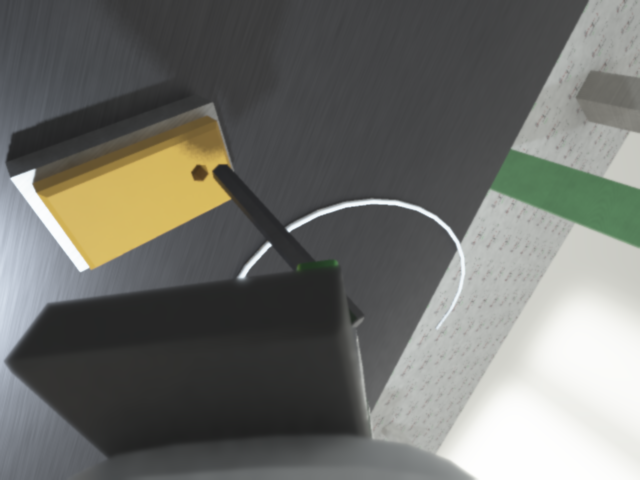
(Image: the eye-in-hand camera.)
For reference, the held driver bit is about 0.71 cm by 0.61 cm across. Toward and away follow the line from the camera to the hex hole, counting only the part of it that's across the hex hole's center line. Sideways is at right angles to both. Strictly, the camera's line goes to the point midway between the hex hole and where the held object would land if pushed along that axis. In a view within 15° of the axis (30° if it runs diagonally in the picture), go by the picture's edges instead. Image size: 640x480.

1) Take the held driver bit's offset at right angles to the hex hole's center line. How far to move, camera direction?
6.5 mm away from the camera.
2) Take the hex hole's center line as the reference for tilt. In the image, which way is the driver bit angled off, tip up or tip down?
Tip up
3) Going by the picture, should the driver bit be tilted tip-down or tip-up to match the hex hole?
tip-down
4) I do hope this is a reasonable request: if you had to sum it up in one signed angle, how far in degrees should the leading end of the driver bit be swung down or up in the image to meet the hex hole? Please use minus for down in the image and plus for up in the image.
-10°
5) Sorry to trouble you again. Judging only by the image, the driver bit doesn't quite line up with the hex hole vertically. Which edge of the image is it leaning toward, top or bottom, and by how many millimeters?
Top, 5.2 mm
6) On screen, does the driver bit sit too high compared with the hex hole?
Yes
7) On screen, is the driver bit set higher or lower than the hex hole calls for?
higher
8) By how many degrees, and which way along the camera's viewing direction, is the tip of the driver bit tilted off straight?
16° toward the camera
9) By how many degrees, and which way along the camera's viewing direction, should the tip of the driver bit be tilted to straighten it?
16° away from the camera
